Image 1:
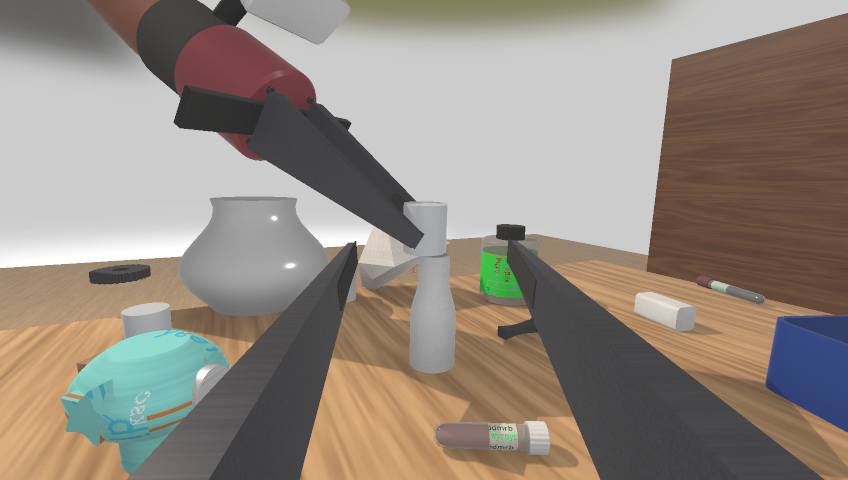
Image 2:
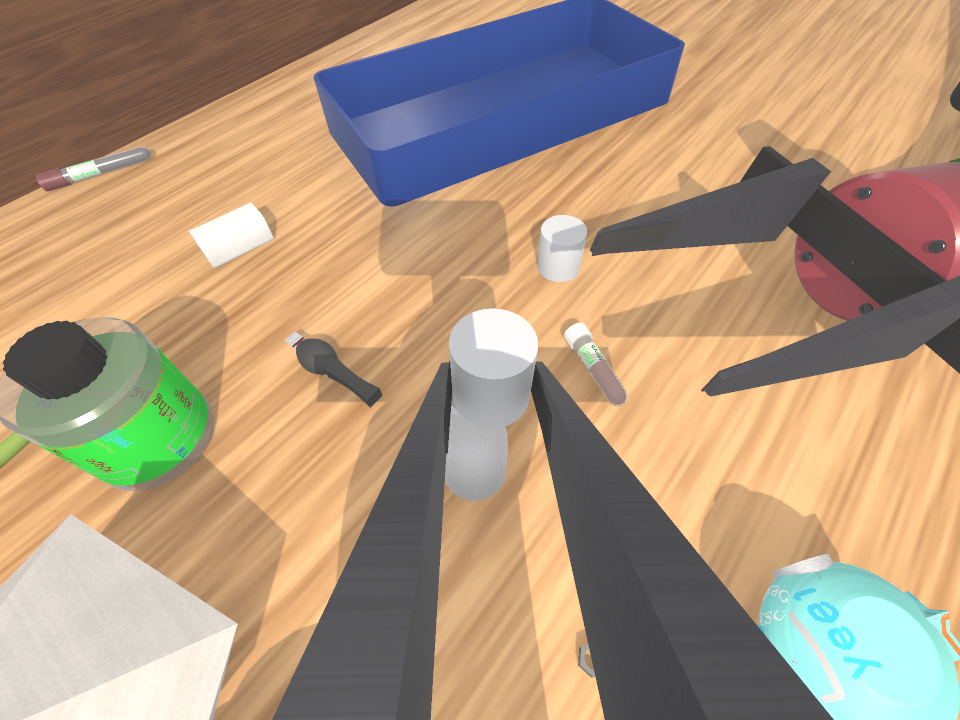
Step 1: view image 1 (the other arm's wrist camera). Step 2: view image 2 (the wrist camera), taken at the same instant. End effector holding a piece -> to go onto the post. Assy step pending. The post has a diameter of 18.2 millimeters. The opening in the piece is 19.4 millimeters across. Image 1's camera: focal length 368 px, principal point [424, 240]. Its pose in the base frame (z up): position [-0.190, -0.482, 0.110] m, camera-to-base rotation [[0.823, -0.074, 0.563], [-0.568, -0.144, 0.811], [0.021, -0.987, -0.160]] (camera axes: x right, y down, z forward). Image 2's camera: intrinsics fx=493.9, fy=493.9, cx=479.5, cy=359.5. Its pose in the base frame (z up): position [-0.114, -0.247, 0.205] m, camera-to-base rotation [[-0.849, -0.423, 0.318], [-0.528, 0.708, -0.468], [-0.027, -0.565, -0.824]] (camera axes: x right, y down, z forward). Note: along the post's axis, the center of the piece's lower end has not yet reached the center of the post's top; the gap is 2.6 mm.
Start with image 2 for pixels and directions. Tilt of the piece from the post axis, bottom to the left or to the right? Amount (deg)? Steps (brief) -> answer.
Bottom at [491, 394]
20 mm back along its center line: [492, 357]
If it were straight, that would be at [490, 358]
The difference has a component of 2.5 px to the right
At about 3.53 px/mm, that's 2.5 / 3.53 = 0.7 mm
Its rear end leans asin(0.7 / 20) = 2° that way, so its bottom points to the left
=> 2° left

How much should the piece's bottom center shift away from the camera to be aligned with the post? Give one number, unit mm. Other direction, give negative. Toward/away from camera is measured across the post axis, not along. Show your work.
Image 2: bottom at [491, 394], post at [467, 390]
Image 1: bottom at [424, 251], post at [434, 254]
Let g be the gap along the axis, d the offset away from image 2's camera, and s the offset to the right in image 2
s ≈ 7.4 mm
In image 2 it looks -2.1 mm out along the axis: 0.52 g + 0.86 d - 0.04 s = -2.1
In image 1 it looks 1.4 mm out along the axis: 0.98 g - 0.06 d - 0.19 s = 1.4
Solving: g = 2.6 mm, d = -3.7 mm
=> 3.7
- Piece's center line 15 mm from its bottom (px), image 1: [425, 225]
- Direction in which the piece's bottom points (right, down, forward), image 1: [-0.03, 0.98, 0.20]
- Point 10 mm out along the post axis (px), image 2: [466, 373]
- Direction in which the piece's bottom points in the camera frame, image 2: [-0.01, 0.58, 0.81]
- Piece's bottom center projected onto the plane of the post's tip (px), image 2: [491, 398]
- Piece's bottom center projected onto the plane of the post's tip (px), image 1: [424, 255]

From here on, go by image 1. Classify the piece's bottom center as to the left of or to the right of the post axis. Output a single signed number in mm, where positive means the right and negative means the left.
-5.9

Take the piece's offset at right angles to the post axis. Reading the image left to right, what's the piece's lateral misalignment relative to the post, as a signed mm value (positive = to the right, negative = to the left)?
-5.9 mm

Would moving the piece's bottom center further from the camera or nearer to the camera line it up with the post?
Further

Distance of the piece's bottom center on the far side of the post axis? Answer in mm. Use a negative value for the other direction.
-5.7
